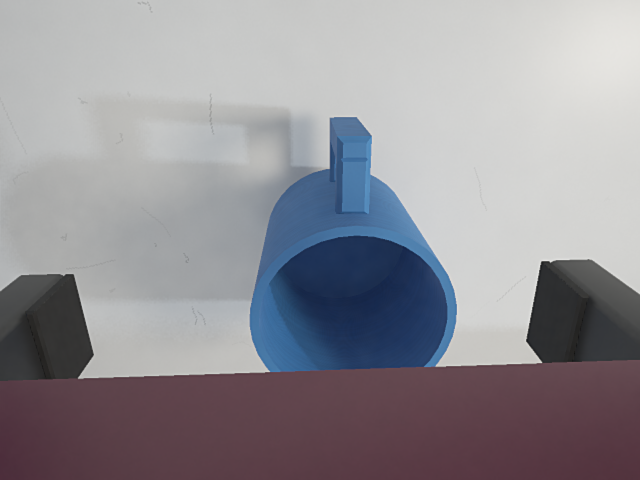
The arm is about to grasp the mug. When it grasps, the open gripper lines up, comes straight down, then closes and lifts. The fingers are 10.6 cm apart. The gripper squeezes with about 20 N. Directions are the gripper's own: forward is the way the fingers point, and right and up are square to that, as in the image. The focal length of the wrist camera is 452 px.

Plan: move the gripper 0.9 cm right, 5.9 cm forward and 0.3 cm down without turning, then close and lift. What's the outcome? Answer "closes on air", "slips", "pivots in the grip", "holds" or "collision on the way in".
slips

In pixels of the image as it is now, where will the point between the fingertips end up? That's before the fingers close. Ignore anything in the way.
[334, 229]
